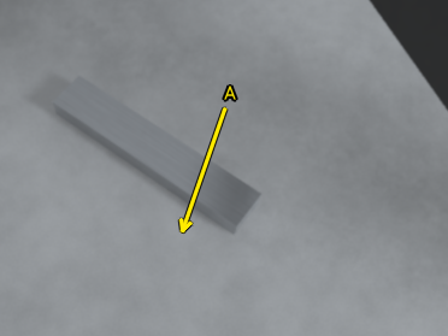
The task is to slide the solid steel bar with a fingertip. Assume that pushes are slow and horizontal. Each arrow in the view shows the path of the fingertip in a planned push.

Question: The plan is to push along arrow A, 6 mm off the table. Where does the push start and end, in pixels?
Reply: From (224, 109) to (182, 230)

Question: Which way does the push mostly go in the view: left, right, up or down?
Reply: down

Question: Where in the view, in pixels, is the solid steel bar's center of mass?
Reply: (152, 151)

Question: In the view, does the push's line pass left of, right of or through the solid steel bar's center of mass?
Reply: Right of it

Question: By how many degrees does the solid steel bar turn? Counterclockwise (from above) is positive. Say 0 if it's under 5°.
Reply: -38
